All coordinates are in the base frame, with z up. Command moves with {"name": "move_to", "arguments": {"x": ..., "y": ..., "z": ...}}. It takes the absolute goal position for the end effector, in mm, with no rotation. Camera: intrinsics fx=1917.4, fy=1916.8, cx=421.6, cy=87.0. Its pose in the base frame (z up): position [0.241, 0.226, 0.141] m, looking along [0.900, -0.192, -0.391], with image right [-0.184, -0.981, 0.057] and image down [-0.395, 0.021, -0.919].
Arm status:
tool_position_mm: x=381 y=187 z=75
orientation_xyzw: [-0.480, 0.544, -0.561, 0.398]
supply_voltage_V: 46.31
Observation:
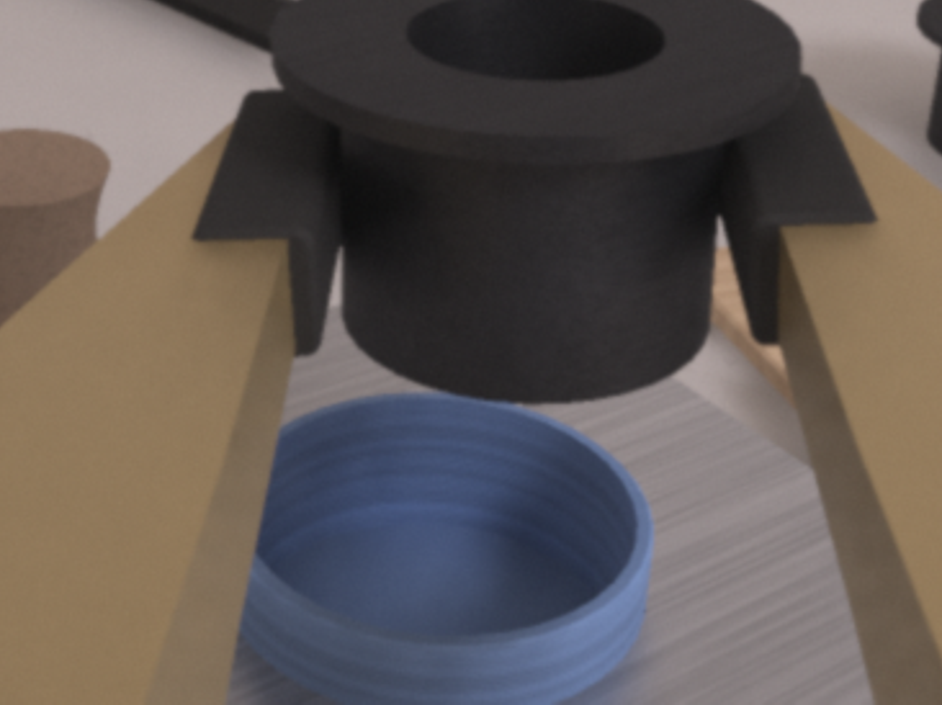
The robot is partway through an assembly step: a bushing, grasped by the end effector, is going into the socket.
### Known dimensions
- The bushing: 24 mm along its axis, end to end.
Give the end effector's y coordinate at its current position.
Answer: 187
